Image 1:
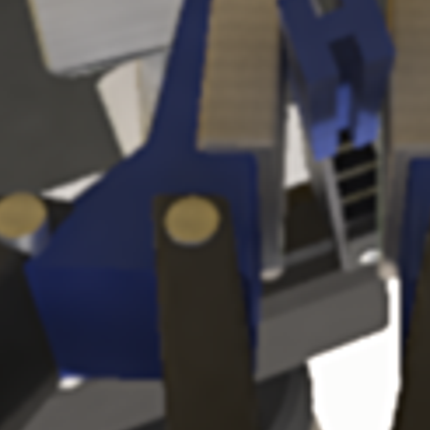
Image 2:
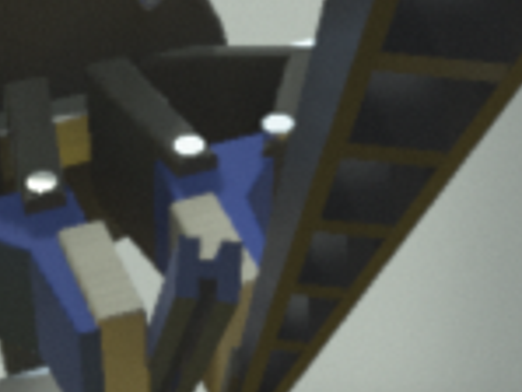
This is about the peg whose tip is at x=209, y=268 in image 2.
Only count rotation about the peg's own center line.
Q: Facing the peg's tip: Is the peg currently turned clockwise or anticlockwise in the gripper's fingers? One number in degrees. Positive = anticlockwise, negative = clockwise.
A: -22
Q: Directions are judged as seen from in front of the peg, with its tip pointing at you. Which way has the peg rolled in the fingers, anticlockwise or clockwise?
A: clockwise
